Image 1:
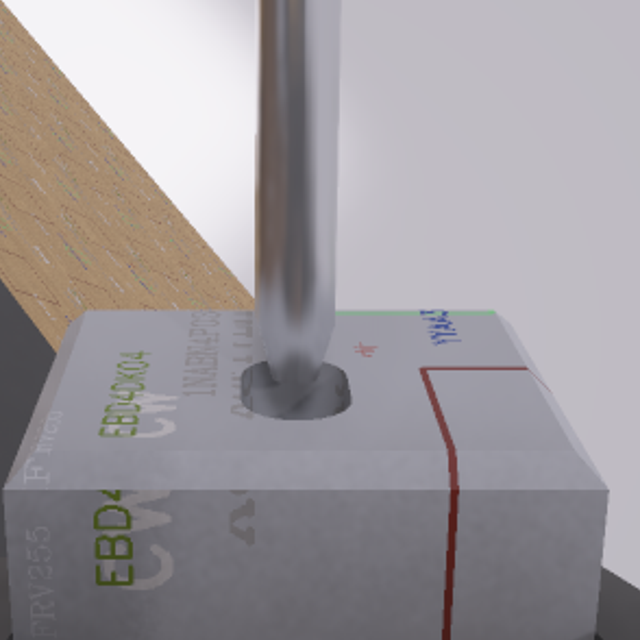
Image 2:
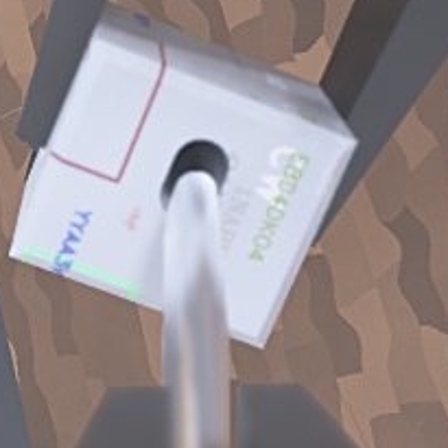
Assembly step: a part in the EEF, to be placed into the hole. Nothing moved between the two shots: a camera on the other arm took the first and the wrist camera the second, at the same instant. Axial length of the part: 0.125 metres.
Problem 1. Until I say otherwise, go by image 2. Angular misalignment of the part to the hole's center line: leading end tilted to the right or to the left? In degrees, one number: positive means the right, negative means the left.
3
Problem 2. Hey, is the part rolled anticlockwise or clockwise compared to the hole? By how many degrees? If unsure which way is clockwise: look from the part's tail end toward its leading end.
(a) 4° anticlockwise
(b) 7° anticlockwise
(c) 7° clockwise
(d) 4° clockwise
a
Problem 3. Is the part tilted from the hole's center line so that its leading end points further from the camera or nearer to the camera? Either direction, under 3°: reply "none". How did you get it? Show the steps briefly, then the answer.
If it were straight, the part would be seen about 17° from end-on
It's seen about 22° from end-on
Its tail end leans 22 - 17 = 5° further from the camera, so its leading end points nearer to the camera
So: Nearer
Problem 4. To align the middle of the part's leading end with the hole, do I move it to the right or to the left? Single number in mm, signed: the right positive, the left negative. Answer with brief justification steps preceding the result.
Leading end at [190, 194], hole at [194, 181]
Gap along the axis ≈ 0.4 mm
Pushed straight in, it lands at [189, 193]
Its miss has a component of 6.7 px to the left
Scale that way ≈ 7.82 px/mm
Offset = 6.7 / 7.82 = 0.9 mm
So: 0.9
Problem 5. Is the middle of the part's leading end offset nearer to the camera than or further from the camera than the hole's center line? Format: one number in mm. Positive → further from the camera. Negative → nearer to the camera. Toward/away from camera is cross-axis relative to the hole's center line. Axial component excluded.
1.5
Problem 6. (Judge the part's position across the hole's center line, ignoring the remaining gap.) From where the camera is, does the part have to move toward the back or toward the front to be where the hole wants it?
front
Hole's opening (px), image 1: [295, 387]
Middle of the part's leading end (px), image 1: [293, 373]
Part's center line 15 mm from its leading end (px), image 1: [295, 154]
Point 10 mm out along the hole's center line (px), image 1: [297, 244]
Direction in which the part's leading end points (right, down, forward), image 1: [0.00, 0.97, 0.24]
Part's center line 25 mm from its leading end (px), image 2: [193, 278]
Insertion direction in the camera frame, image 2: [-0.06, -0.27, 0.96]
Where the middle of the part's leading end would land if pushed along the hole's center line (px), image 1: [293, 378]
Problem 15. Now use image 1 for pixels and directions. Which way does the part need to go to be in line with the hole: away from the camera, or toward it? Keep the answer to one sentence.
It needs to go toward the camera.
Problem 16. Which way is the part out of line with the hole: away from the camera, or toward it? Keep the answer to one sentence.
It is out of line away from the camera.
